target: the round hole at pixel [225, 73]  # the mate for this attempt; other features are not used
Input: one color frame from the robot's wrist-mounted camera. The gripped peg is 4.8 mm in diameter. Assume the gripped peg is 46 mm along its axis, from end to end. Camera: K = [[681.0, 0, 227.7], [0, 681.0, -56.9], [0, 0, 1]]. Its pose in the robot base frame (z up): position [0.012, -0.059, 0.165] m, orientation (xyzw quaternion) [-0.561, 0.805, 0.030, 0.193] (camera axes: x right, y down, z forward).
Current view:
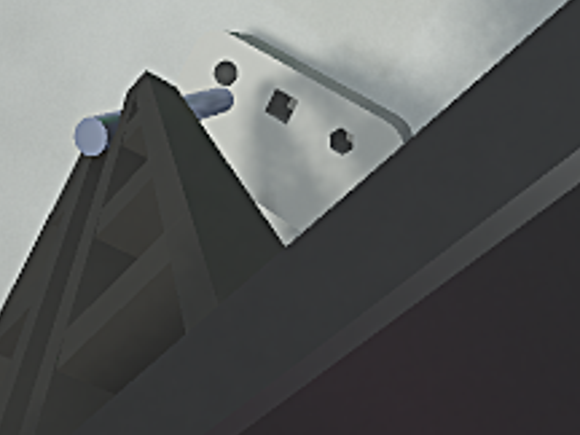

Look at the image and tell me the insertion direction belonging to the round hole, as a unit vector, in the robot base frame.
[0.00, 0.00, -1.00]
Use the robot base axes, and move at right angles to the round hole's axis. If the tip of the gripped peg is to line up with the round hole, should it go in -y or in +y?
+y
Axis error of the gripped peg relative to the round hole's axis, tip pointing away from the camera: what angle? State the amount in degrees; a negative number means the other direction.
-1
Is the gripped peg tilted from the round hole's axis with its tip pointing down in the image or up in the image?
Up
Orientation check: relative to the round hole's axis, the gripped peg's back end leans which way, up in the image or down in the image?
Down
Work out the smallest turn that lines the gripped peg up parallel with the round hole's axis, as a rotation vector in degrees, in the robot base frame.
[2, 3, 0]
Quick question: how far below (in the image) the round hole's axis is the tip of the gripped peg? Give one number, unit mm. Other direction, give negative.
+5.2
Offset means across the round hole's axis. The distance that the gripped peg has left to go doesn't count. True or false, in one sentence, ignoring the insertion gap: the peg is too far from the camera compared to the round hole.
False, it is not too far from the camera.
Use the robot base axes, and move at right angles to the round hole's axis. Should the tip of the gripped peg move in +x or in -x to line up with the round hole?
+x
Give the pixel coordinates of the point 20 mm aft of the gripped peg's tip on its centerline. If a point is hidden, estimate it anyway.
[176, 112]
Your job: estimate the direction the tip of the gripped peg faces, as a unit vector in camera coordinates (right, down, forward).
[0.36, 0.11, 0.93]
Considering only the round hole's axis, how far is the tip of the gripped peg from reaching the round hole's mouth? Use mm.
21.4 mm
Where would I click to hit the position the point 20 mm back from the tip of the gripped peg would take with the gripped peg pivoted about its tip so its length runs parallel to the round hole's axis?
[178, 104]
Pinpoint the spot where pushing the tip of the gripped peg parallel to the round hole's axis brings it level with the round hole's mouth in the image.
[256, 95]
